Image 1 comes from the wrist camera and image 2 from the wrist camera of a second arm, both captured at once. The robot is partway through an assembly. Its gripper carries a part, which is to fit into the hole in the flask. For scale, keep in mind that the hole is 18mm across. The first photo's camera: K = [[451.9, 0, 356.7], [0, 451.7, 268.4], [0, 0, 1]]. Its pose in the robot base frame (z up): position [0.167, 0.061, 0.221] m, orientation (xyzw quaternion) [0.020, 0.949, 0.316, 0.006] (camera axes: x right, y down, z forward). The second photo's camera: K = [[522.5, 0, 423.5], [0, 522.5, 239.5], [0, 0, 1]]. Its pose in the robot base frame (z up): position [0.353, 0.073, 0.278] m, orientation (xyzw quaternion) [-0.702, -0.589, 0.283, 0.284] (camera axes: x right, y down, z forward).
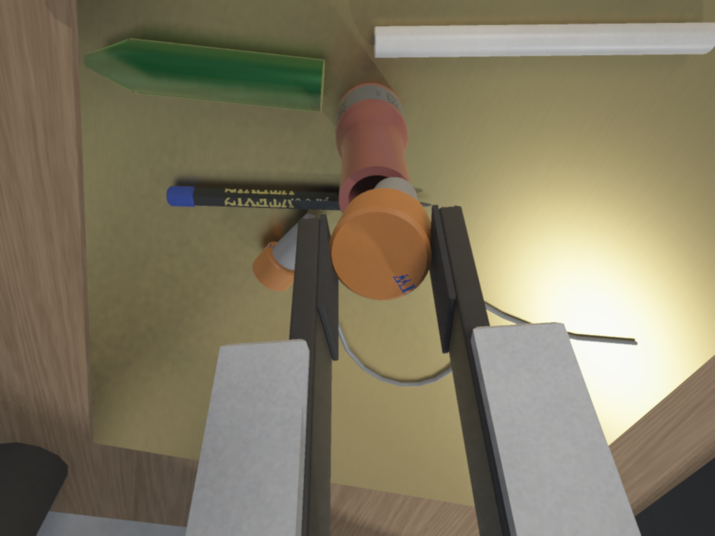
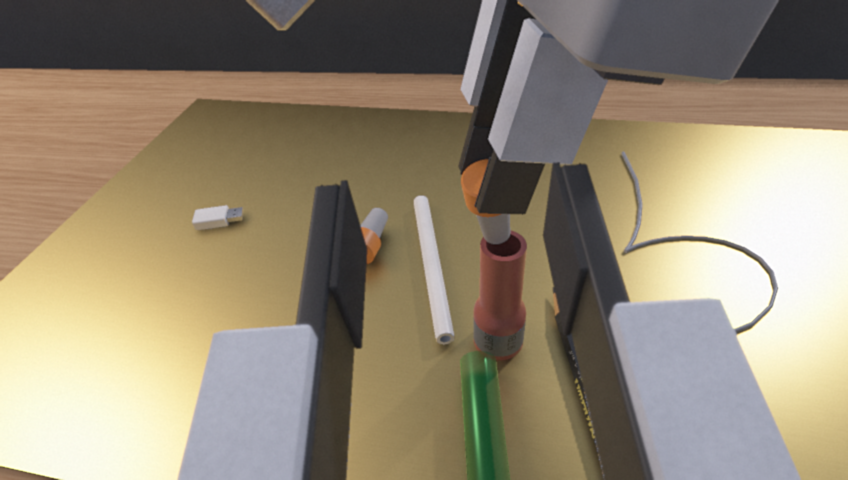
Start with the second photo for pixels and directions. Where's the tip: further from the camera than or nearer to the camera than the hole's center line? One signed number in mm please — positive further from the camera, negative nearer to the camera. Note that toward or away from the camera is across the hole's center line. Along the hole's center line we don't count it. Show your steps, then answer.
The second photo: tip at (496, 232), hole at (503, 244)
The first photo: tip at (394, 199), hole at (376, 200)
Let g be the gap along the axis, d the offset away from the second photo's camera, and s the offset to the right in the second photo
s ≈ -3.7 mm
In the second photo it looks 5.8 mm out along the axis: 0.73 g + 0.69 d + 0.01 s = 5.8
In the first photo it looks 5.7 mm across the axis (right is positive): 0.95 d - 0.32 s = 5.7
Solving: g = 3.5 mm, d = 4.8 mm
So: +4.8
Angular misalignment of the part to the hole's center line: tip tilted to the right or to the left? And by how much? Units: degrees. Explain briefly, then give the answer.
Tip at (496, 232)
10 mm back along its center line: (494, 221)
If it were straight, that would be at (497, 218)
The difference has a component of 2.6 px to the left
At about 2.01 px/mm, that's 2.6 / 2.01 = 1.3 mm
Its back end leans asin(1.3 / 10) = 7° that way, so its tip points to the right
So: Right, 7°
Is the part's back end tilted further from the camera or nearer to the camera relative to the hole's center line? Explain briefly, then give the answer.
Tip at (496, 232)
10 mm back along its center line: (494, 221)
If it were straight, that would be at (497, 218)
The difference has a component of 2.5 px nearer to the camera
At about 1.3 px/mm, that's 2.5 / 1.3 = 1.9 mm
Its back end leans asin(1.9 / 10) = 11° that way, so its tip points further from the camera
So: Nearer
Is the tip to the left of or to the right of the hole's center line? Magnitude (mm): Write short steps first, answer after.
Tip at (496, 232), hole at (503, 244)
Gap along the axis ≈ 3.6 mm
Pushed straight in, it lands at (496, 238)
Its miss has a component of 7.3 px to the left
Scale that way ≈ 1.96 px/mm
Offset = 7.3 / 1.96 = 3.7 mm
So: Left, 3.7 mm
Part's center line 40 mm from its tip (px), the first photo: (379, 252)
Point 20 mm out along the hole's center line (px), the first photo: (378, 234)
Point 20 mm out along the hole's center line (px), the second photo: (505, 214)
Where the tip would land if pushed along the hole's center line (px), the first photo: (393, 193)
